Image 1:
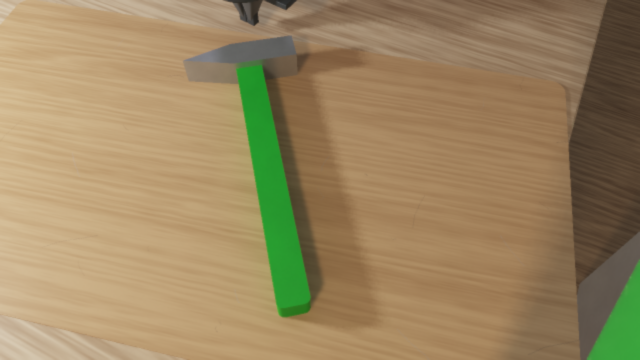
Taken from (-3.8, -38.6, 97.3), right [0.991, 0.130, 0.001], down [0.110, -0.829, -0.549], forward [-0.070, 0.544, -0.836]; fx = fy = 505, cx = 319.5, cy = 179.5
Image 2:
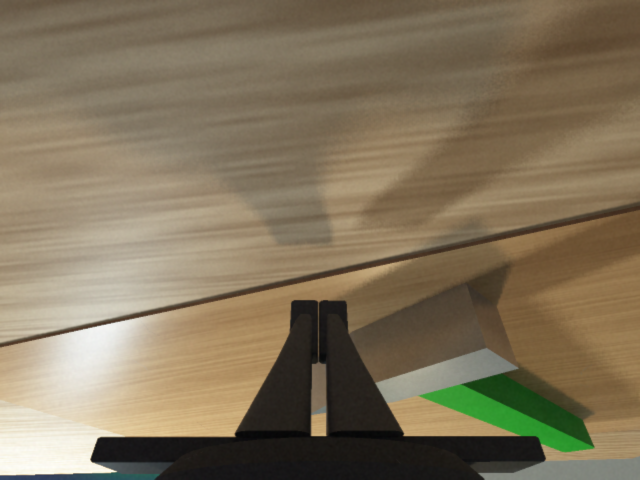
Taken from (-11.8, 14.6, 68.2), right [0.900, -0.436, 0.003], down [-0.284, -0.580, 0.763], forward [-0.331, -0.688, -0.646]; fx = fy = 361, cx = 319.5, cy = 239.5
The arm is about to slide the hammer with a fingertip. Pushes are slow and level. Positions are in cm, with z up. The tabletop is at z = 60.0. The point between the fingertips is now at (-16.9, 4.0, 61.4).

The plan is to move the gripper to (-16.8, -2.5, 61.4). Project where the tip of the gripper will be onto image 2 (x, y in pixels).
(379, 365)

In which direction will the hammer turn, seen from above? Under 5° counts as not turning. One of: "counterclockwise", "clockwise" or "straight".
counterclockwise

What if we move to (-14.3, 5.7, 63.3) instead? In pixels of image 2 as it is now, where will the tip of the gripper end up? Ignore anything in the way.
(375, 316)

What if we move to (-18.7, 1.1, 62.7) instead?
(310, 373)

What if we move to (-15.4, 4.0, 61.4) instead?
(356, 296)

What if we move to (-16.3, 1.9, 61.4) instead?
(355, 326)
